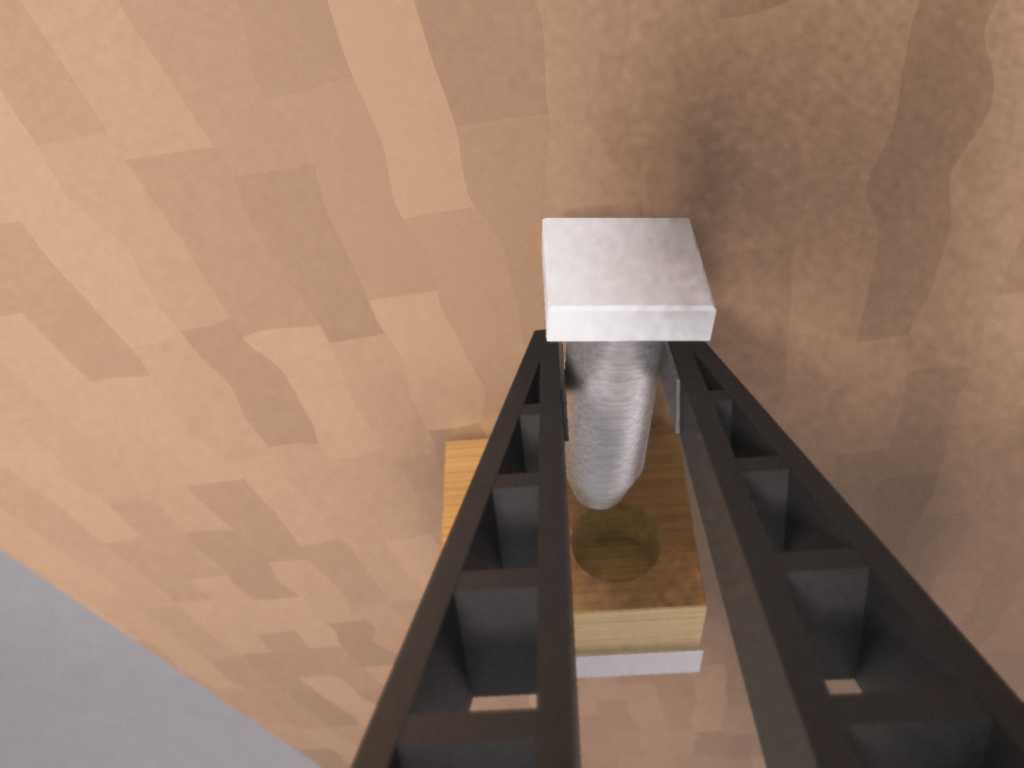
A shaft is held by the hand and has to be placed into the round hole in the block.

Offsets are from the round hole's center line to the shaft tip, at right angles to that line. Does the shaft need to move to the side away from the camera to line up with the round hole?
Yes
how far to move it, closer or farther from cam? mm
farther, 3 mm
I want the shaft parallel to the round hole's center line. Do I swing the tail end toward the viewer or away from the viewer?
toward
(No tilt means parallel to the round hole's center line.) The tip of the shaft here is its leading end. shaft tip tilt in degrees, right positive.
-5.6
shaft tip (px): [598, 489]
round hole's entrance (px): [615, 541]
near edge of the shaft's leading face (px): [598, 509]
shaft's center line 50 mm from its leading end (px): [623, 262]
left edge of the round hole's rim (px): [570, 541]
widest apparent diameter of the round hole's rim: 91 px
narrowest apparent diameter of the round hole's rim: 81 px
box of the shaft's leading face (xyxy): [573, 471, 622, 509]
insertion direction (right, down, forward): [0.10, 0.62, 0.78]
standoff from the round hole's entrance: 26 mm
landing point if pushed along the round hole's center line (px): [601, 555]
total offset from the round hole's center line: 5 mm
